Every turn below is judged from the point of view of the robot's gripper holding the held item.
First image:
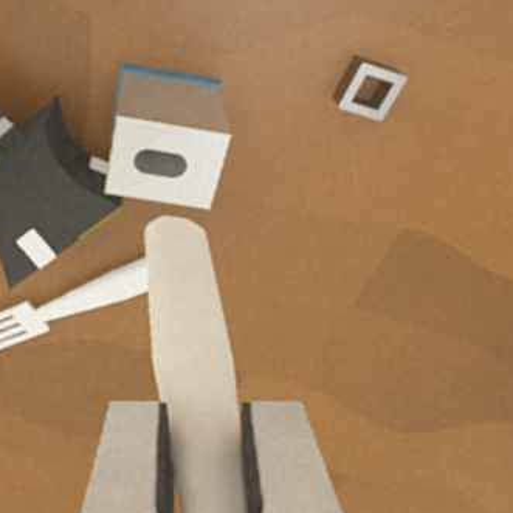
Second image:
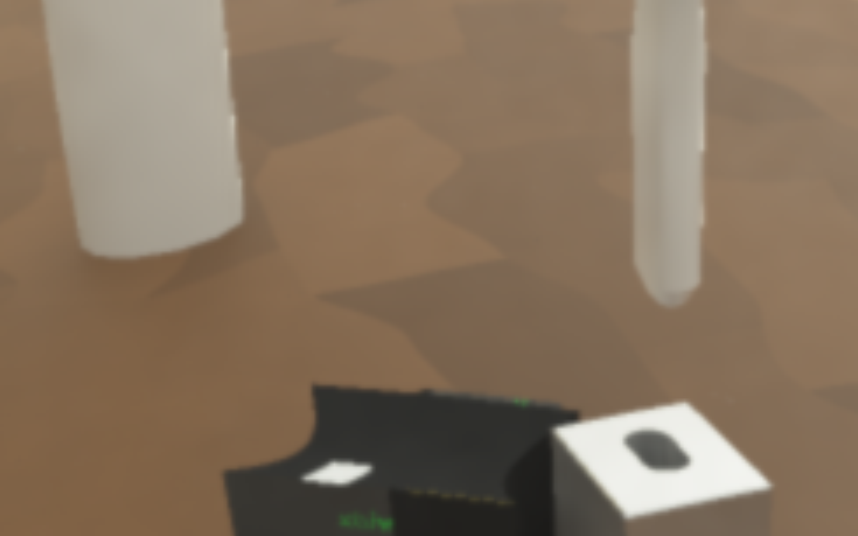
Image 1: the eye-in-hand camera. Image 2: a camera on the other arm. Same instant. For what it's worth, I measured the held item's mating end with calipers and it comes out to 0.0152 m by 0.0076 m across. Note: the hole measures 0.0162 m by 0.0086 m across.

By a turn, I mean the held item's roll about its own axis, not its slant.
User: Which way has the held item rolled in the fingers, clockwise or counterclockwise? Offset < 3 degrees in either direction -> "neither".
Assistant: clockwise
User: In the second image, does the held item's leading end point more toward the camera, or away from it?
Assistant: away
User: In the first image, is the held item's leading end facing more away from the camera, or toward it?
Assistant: away
